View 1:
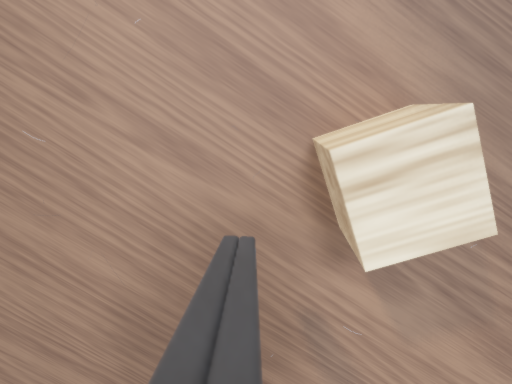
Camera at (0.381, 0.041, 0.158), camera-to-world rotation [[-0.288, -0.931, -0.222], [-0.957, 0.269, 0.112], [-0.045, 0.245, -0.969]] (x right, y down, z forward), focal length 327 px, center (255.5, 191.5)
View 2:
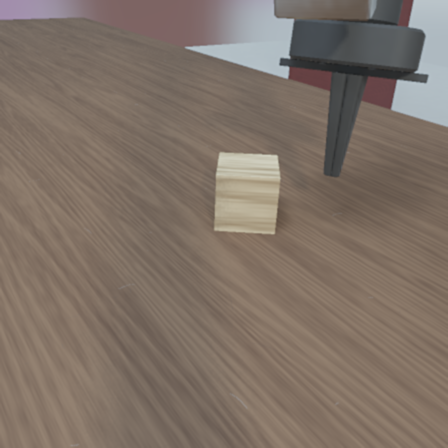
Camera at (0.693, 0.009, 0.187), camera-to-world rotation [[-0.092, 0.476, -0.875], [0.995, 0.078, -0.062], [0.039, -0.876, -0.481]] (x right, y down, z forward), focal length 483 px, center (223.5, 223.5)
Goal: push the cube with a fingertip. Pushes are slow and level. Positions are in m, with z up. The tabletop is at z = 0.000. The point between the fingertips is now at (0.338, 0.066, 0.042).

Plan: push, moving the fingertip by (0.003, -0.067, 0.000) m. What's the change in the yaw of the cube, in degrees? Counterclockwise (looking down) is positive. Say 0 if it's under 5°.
0

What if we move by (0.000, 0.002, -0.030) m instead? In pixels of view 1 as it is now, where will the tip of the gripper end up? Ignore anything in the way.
(242, 217)

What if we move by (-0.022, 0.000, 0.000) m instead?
(255, 290)
